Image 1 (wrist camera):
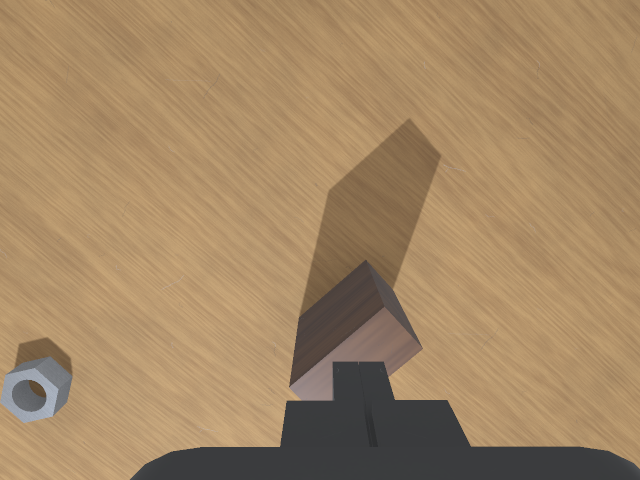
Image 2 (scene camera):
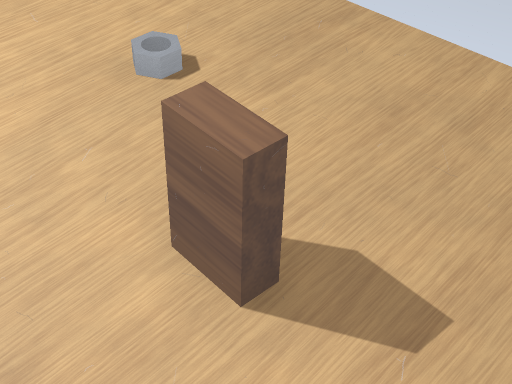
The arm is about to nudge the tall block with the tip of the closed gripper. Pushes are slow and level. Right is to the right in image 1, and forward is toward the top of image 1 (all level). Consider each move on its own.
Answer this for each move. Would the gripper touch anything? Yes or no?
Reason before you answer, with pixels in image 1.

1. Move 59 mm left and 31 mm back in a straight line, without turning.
Path of the gripper's tip: (357, 377) to (161, 472)
Height above the table: 212 mm to 212 mm
Nothing is in the way.
Answer: No

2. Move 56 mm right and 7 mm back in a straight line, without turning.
Path of the gripper's tip: (357, 377) to (549, 402)
Height above the table: 212 mm to 212 mm
Nothing is in the way.
Answer: No

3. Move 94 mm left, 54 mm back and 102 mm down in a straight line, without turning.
Path of the gripper's tip: (357, 377) to (159, 385)
Height above the table: 212 mm to 110 mm
Nothing is in the way.
Answer: No
